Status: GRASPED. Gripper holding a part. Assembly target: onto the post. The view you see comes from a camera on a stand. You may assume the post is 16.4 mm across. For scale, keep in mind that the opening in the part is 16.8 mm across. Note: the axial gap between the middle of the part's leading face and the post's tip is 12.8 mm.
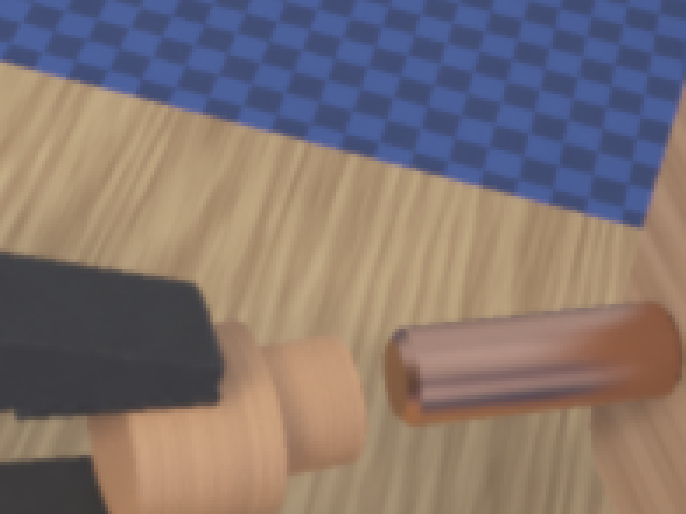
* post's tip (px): (395, 378)
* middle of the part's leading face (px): (342, 397)
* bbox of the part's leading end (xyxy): [318, 333, 367, 462]
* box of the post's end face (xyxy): [383, 339, 407, 417]
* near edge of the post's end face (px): (406, 376)
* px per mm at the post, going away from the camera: 1.8
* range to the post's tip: 39.5 cm
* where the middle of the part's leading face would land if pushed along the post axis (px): (417, 389)
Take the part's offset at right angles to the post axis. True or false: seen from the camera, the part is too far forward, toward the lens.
True
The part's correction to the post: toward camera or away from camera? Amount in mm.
Away from camera, 11.6 mm.
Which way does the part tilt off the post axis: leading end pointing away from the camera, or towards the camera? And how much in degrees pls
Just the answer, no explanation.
away, 4°
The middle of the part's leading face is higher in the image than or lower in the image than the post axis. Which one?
lower
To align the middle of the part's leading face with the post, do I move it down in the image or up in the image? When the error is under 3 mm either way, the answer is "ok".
ok
